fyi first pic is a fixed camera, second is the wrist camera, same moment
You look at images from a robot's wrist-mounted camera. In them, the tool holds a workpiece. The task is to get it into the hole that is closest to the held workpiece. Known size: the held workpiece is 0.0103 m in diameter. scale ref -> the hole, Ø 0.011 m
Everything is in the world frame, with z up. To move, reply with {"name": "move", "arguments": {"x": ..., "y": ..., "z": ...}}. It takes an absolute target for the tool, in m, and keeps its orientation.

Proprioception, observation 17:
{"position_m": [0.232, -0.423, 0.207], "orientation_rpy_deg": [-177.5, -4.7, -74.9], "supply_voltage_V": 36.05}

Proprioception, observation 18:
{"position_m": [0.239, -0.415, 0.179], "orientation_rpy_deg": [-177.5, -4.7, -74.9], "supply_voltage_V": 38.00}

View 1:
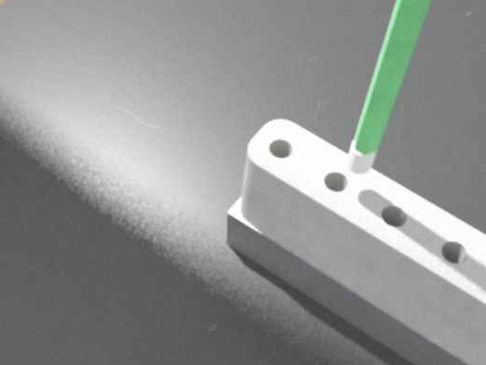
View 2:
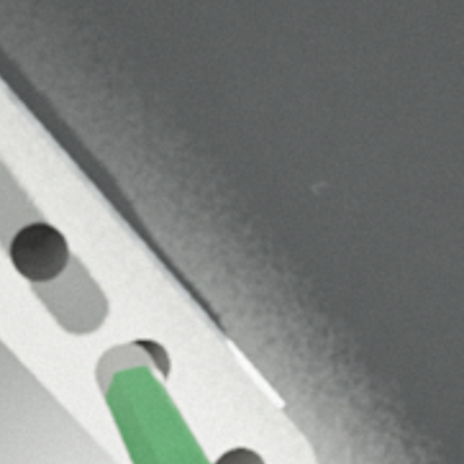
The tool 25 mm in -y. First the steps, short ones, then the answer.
Now at [0.239, -0.415, 0.179]
Move by [0.000, -0.025, 0.000]
x: 0.239 + 0.000 = 0.239
y: -0.415 - 0.025 = -0.440
z: 0.179 + 0.000 = 0.179
Final answer: {"name": "move", "arguments": {"x": 0.239, "y": -0.440, "z": 0.179}}
